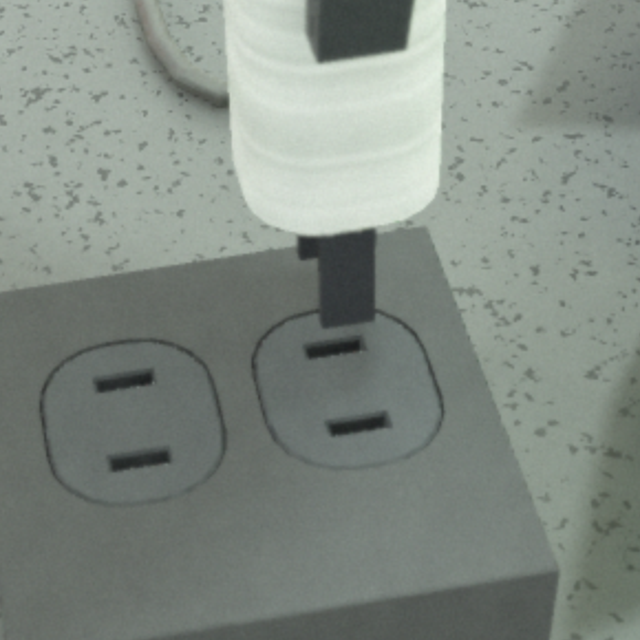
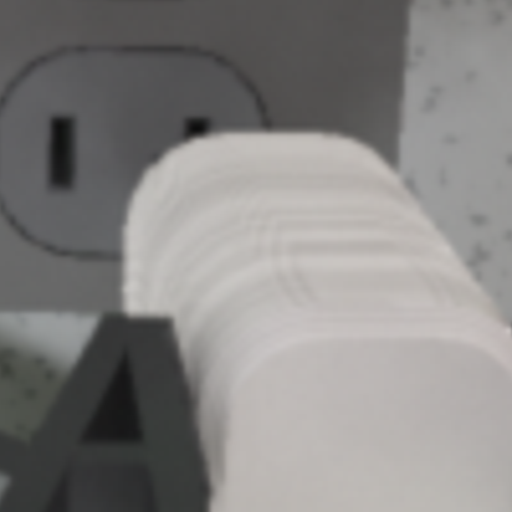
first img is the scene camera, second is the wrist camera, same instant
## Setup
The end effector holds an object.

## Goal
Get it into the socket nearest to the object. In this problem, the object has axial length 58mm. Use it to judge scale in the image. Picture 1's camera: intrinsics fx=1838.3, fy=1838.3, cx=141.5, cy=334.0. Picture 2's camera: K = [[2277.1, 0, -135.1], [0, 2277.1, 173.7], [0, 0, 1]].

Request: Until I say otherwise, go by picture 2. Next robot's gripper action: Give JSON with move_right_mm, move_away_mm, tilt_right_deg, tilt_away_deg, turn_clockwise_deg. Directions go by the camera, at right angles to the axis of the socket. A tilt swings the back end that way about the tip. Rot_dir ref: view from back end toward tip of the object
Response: {"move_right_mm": -7.9, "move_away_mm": -3.1, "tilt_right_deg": -3, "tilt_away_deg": -1, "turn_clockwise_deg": 0}
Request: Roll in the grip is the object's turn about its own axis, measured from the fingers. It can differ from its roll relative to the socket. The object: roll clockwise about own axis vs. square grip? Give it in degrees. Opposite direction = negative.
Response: 0
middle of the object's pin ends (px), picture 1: (335, 288)
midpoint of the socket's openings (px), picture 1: (346, 384)
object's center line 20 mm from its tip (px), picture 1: (333, 154)
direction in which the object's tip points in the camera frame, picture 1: [0.08, 0.74, 0.67]
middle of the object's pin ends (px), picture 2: (227, 187)
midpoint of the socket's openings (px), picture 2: (129, 154)
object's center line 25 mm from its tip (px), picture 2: (279, 285)
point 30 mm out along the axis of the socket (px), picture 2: (153, 264)
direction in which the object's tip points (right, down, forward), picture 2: [-0.02, -0.31, 0.95]
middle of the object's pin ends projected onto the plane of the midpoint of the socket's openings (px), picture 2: (218, 161)
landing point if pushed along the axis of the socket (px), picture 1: (335, 334)
